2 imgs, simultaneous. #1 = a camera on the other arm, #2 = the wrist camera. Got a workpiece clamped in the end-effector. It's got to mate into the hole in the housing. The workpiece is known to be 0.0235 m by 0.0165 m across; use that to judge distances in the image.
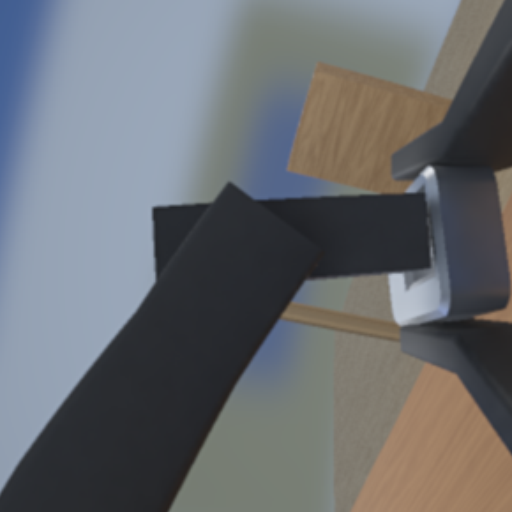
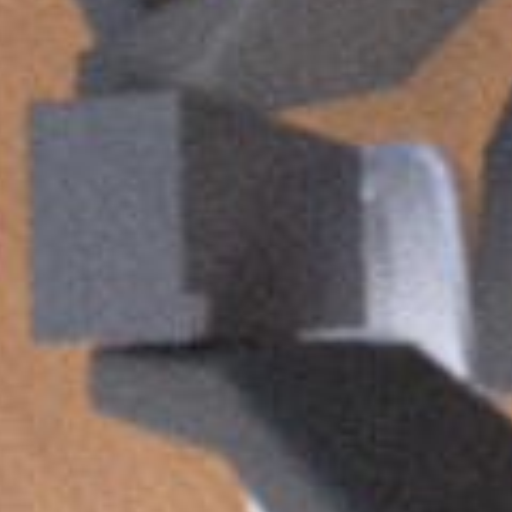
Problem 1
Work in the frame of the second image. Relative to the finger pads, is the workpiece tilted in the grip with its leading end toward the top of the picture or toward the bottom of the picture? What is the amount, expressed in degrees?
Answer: 2 degrees down
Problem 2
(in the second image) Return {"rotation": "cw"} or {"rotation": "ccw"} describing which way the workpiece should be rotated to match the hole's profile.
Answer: {"rotation": "ccw"}
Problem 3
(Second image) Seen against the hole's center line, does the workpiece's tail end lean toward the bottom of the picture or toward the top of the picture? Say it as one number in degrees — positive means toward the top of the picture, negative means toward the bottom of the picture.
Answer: 2
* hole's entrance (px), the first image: (414, 241)
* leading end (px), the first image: (413, 235)
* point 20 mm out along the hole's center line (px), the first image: (332, 247)
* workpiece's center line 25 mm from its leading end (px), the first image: (306, 242)
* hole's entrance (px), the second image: (318, 292)
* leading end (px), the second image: (305, 241)
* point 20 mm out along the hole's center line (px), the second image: (264, 297)
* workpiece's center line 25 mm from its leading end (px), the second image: (232, 232)
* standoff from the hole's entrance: 2 mm
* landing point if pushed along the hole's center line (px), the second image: (310, 241)
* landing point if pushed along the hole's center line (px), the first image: (421, 235)
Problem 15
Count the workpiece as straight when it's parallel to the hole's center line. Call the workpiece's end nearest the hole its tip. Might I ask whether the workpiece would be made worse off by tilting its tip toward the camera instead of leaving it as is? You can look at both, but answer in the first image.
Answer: No
